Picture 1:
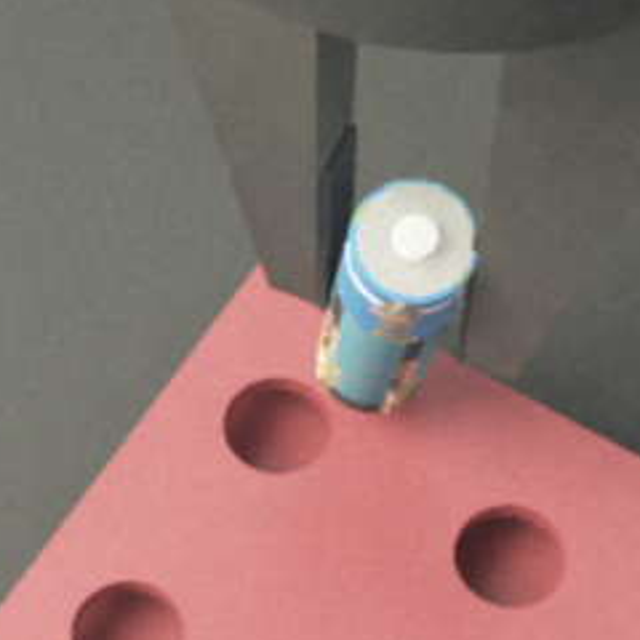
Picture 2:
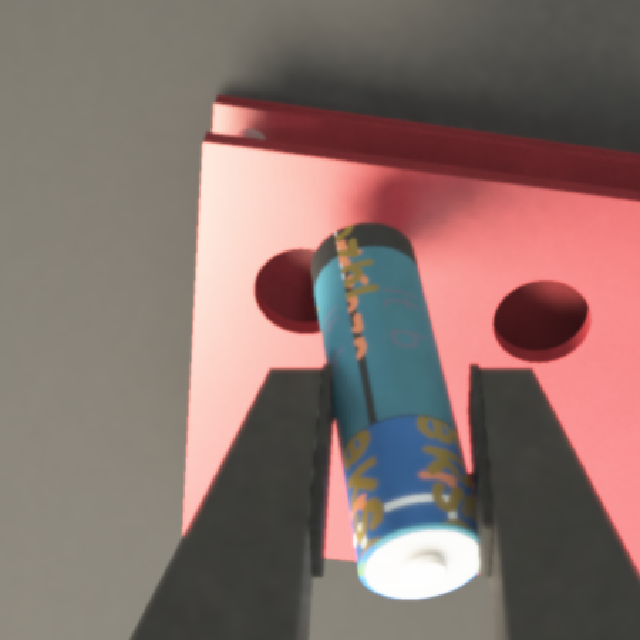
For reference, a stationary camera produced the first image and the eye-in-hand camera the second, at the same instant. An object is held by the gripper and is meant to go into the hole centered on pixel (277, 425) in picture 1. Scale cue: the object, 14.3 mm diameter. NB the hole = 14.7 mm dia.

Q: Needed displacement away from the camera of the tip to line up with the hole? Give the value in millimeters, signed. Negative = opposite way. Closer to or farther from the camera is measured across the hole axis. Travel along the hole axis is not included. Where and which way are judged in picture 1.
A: -5.8
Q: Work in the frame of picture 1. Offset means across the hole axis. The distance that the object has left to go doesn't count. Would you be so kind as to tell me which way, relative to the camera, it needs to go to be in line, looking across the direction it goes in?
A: Toward the camera
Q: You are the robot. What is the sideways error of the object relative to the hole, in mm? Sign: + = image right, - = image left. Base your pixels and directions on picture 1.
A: +11.9 mm
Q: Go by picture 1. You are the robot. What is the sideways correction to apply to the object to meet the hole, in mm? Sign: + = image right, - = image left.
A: -11.9 mm
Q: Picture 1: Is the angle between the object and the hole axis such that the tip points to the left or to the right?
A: Left
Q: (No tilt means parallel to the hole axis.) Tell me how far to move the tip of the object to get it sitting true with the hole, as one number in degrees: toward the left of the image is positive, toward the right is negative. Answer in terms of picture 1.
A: -4°
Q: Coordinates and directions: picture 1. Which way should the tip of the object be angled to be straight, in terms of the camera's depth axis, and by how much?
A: Toward the camera, 14°
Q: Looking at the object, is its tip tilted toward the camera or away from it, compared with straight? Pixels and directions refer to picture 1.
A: away
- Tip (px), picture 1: [370, 361]
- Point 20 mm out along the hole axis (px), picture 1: [277, 350]
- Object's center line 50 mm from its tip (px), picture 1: [415, 239]
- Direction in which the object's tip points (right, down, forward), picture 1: [-0.03, 0.25, 0.97]
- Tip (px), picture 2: [363, 261]
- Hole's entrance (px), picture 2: [304, 292]
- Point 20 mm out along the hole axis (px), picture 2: [294, 372]
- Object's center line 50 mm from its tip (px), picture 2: [423, 565]
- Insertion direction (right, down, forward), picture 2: [0.00, -0.62, 0.79]
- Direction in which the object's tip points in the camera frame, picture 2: [-0.15, -0.76, 0.64]
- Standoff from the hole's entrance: 7.9 mm
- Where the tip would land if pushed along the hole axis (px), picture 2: [364, 233]
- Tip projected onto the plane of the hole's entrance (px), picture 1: [368, 390]
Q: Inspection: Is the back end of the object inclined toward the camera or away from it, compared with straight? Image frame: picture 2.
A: The back end is inclined 11° away from the camera.
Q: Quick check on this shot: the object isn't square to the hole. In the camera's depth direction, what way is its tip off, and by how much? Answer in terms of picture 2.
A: Toward the camera, 11°
